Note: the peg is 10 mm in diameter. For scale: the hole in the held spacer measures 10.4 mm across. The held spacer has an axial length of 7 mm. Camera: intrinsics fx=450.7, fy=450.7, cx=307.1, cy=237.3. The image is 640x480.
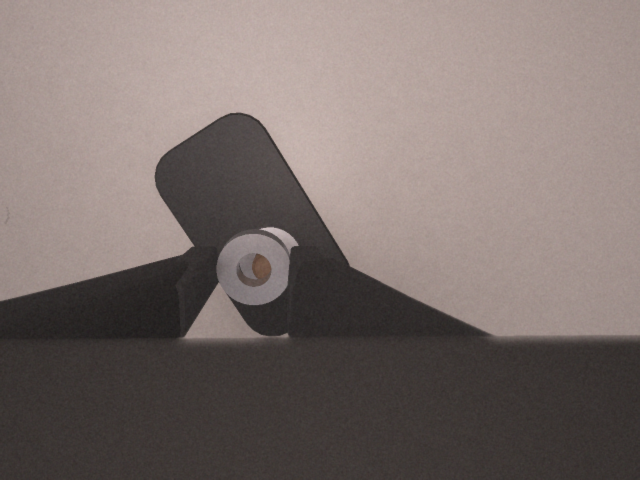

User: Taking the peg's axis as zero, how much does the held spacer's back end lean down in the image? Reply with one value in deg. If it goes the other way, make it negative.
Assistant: 3.4
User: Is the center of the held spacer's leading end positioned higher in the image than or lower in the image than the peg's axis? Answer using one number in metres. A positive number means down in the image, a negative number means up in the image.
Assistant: -0.0022
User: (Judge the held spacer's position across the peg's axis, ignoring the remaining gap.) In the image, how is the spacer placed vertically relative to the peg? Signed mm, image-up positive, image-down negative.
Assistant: +2.2 mm
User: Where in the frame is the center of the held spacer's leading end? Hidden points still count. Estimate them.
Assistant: (255, 263)
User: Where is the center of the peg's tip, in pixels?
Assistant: (267, 267)
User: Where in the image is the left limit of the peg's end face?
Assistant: (255, 267)
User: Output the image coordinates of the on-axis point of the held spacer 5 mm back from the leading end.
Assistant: (254, 268)
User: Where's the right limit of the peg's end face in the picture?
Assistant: (279, 267)
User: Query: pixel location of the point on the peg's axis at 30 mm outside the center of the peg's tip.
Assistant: (258, 295)
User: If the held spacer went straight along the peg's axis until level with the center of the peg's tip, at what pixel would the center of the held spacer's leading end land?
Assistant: (256, 261)
